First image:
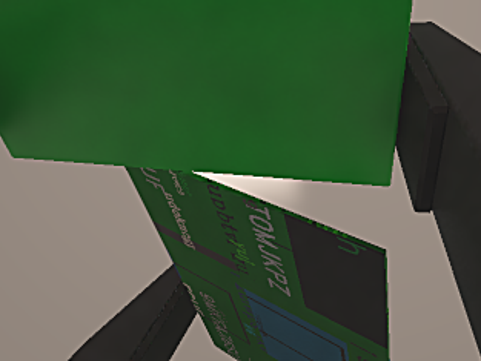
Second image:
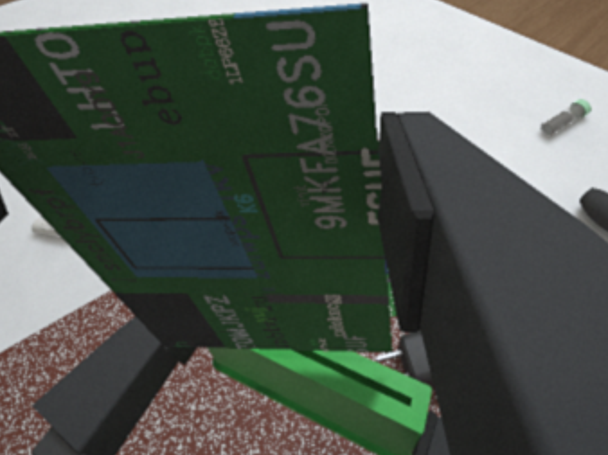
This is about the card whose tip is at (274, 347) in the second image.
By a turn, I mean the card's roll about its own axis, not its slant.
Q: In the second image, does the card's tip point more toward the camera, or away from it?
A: Away
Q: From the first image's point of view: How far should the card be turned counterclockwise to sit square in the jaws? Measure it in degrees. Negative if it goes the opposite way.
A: -5
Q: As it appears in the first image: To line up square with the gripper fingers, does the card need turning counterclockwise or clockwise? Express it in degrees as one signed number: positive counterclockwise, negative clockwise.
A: -5
